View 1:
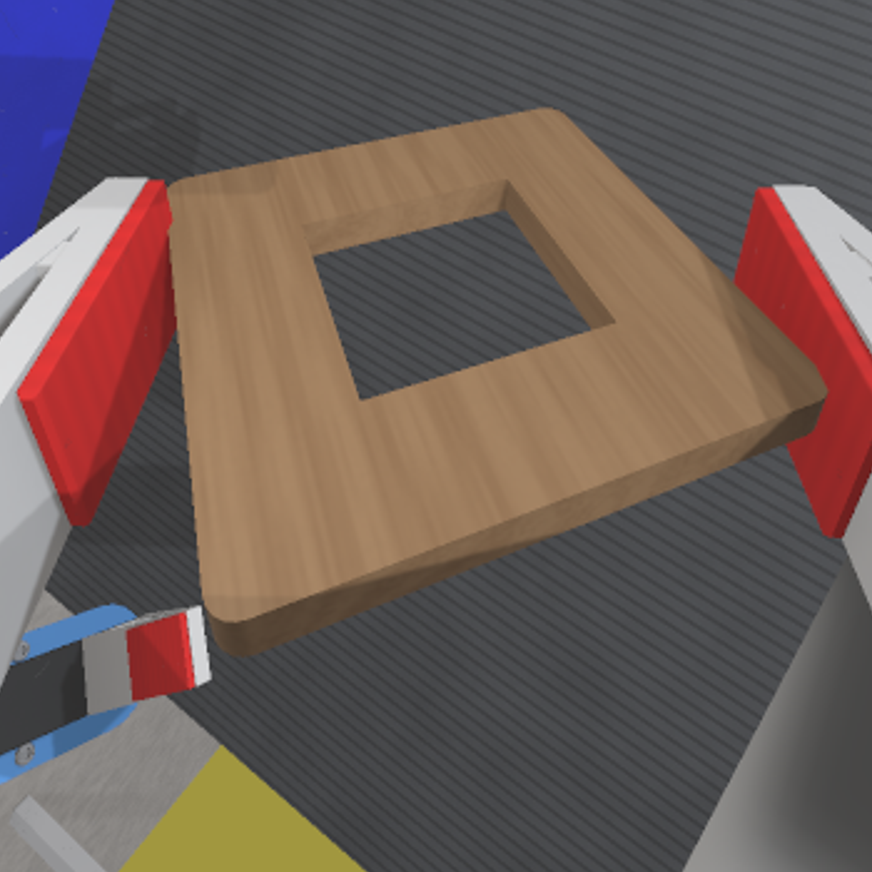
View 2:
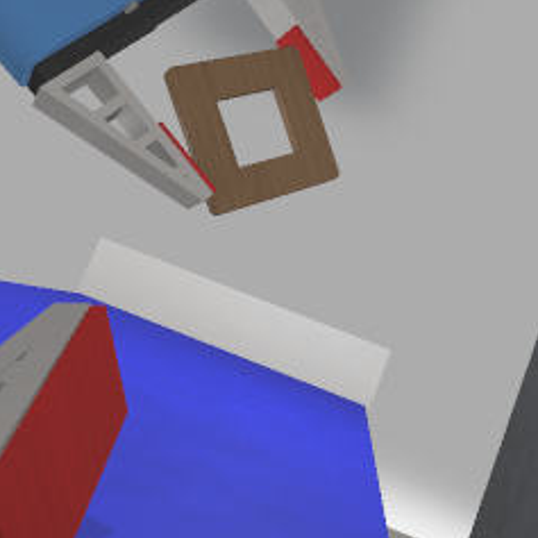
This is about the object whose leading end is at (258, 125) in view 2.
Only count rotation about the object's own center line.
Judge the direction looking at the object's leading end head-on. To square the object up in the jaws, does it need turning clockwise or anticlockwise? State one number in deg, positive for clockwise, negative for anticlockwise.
-22
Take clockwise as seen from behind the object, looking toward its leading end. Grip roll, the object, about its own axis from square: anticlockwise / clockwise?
anticlockwise
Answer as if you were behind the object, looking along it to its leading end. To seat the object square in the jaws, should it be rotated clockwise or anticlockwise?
clockwise
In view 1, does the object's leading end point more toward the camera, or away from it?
away
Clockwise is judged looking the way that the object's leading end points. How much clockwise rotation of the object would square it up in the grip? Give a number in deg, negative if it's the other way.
22
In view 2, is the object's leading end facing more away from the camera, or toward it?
toward
